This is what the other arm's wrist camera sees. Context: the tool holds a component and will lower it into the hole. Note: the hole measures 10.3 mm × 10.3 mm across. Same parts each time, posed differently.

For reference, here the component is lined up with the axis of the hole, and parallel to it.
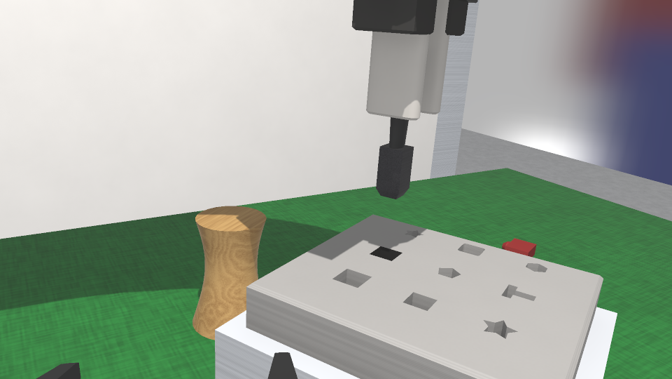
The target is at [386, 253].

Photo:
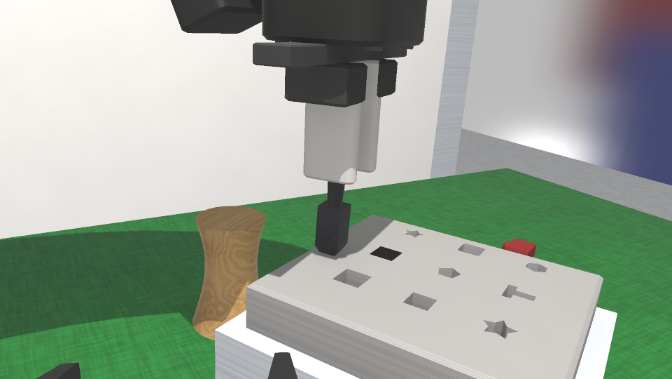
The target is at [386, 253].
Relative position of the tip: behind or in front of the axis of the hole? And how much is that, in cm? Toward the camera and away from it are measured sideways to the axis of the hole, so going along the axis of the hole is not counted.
0.60 cm in front

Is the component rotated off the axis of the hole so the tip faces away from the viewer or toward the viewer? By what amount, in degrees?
0.7° away

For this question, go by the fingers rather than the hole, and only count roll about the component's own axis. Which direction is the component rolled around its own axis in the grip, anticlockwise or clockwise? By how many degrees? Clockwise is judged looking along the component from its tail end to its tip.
0.0°

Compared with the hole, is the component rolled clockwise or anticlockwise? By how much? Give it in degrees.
6.8° anticlockwise

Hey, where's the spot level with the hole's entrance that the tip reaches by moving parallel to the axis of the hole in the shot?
[330, 254]

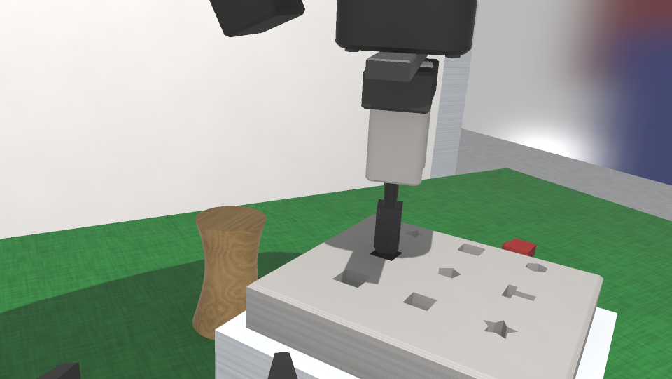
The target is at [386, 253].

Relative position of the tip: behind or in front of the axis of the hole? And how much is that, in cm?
0.00 cm

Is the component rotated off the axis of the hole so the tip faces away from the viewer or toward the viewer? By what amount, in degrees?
2.1° away

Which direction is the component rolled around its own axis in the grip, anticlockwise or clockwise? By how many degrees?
3.3° anticlockwise

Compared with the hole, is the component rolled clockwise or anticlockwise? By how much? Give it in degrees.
22.6° anticlockwise

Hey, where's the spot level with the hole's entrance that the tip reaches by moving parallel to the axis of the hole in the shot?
[386, 253]

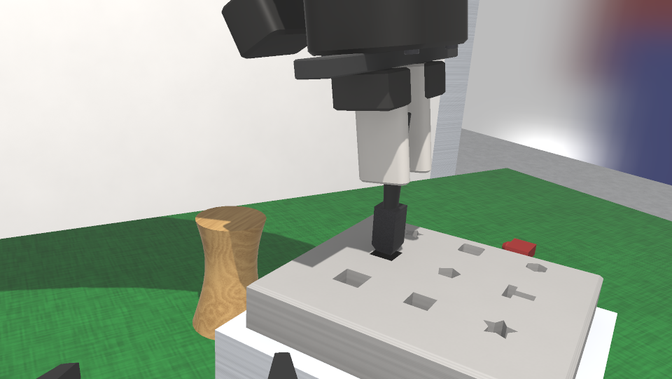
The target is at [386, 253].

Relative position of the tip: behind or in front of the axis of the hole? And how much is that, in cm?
0.27 cm behind

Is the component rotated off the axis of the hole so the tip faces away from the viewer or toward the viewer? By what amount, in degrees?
2.9° away

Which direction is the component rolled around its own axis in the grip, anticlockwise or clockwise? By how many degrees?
0.2° clockwise

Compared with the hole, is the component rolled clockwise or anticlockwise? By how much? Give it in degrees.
1.6° clockwise

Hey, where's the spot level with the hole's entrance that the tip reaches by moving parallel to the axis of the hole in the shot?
[387, 250]
